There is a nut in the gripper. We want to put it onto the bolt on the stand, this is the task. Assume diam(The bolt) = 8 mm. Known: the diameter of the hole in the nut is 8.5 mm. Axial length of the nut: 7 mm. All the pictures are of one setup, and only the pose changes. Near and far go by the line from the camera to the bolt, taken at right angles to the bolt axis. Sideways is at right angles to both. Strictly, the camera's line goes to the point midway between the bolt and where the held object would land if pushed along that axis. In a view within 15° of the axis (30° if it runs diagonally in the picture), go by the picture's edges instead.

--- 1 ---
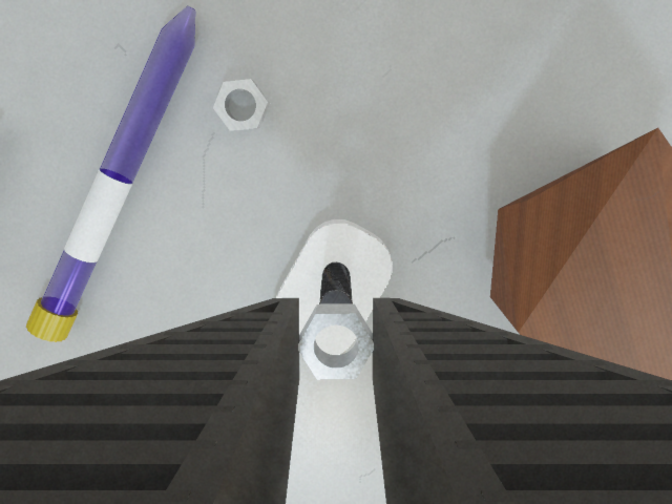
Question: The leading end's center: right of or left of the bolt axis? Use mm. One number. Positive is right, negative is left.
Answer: 0.0

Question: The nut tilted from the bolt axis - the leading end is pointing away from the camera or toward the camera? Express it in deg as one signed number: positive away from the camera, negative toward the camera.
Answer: 0

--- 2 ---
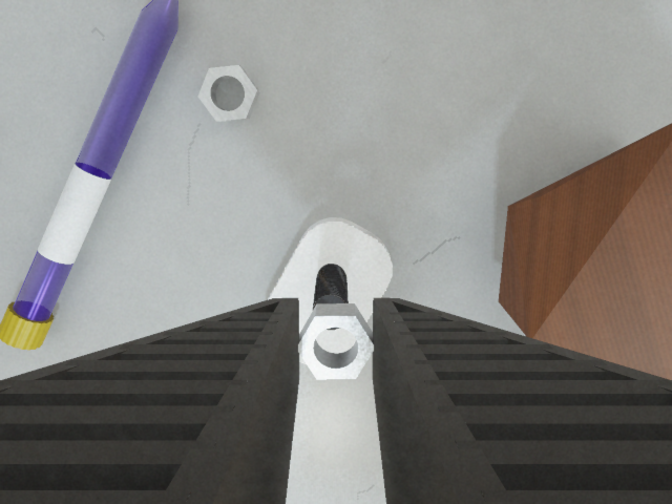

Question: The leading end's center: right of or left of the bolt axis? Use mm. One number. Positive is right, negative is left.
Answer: 1.2

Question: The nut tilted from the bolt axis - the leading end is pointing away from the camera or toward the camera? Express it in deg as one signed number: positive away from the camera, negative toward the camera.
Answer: -4

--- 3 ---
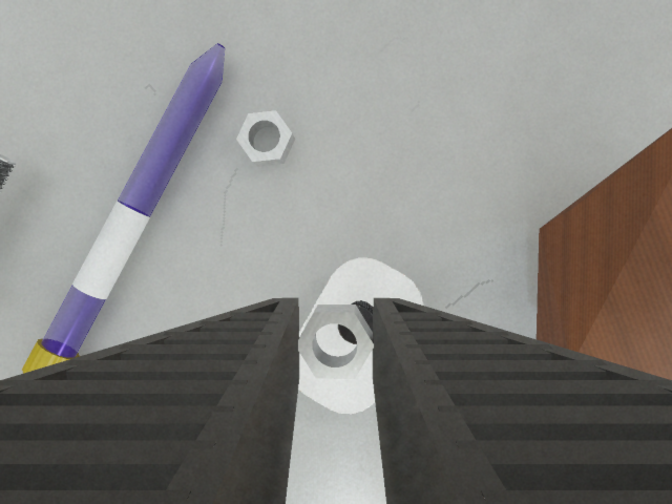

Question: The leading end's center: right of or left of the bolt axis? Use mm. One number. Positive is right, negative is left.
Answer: -3.8

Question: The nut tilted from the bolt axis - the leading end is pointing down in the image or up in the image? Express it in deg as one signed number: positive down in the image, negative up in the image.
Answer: -11

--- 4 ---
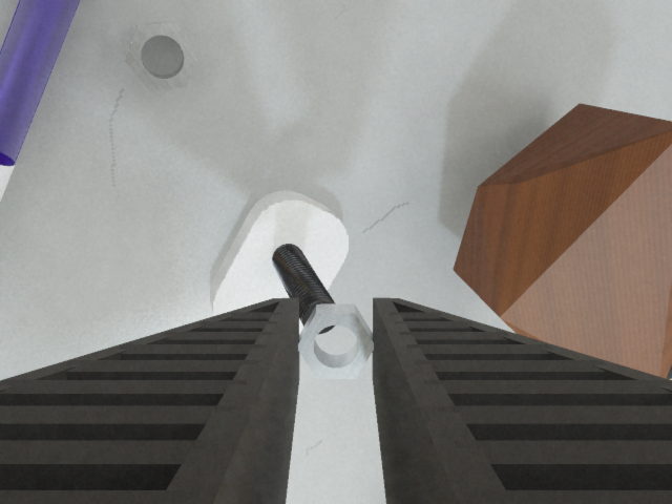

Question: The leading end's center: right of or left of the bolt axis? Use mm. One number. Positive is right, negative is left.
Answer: 0.9

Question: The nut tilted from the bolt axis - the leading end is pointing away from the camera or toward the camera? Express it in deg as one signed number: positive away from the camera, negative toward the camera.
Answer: 18

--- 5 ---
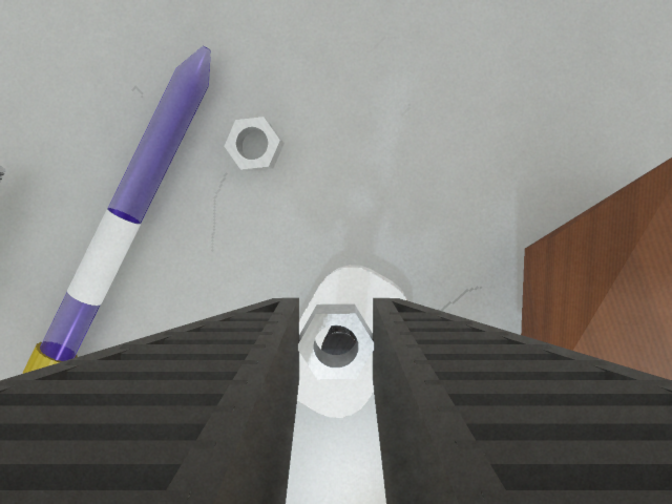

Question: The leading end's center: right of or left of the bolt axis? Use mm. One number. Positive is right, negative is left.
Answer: -0.3

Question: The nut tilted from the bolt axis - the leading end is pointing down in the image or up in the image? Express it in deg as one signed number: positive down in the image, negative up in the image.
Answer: -8

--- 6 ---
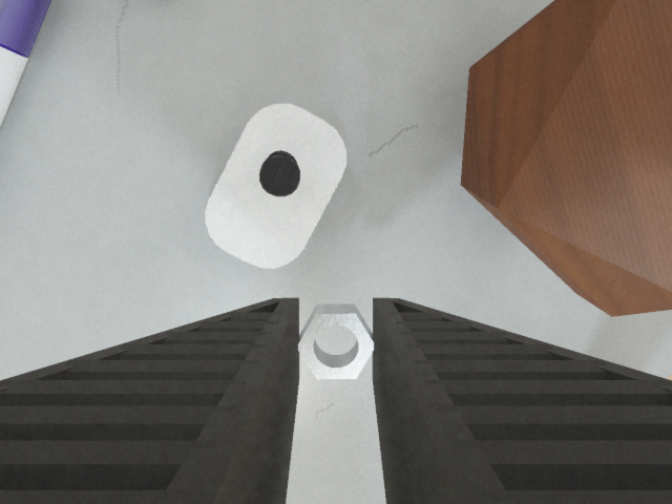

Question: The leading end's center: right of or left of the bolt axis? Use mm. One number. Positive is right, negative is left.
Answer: 10.5

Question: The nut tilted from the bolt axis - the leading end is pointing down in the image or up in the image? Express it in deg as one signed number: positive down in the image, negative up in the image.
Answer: 0
